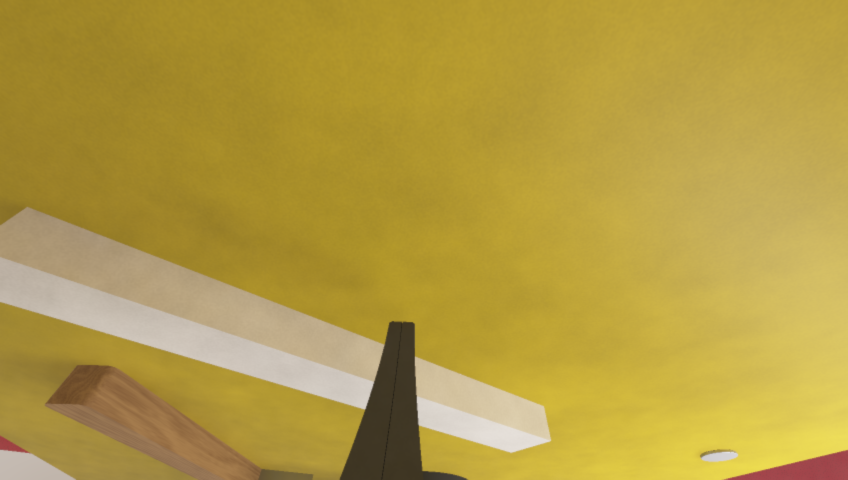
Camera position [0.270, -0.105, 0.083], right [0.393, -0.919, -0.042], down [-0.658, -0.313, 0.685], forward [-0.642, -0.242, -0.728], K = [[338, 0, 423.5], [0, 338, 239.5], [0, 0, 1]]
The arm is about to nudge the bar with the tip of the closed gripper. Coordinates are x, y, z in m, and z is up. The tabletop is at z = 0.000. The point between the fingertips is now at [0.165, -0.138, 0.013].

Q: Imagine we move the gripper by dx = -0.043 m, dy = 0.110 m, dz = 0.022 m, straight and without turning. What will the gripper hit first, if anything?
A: Nothing

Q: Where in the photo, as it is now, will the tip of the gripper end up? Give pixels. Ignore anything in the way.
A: [34, 363]
